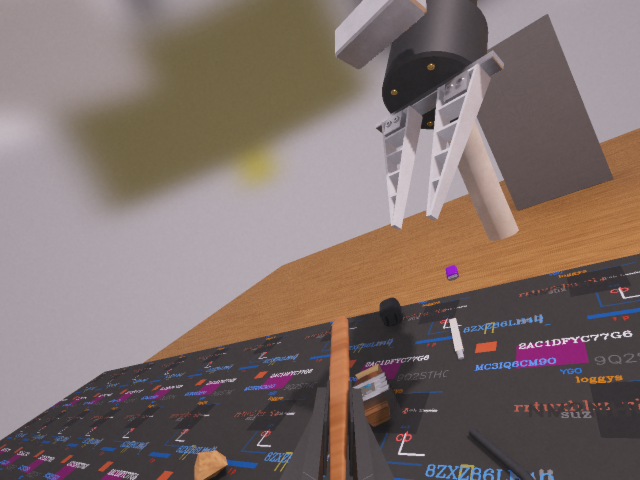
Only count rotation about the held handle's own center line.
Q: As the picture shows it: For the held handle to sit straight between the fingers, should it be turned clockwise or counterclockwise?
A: clockwise
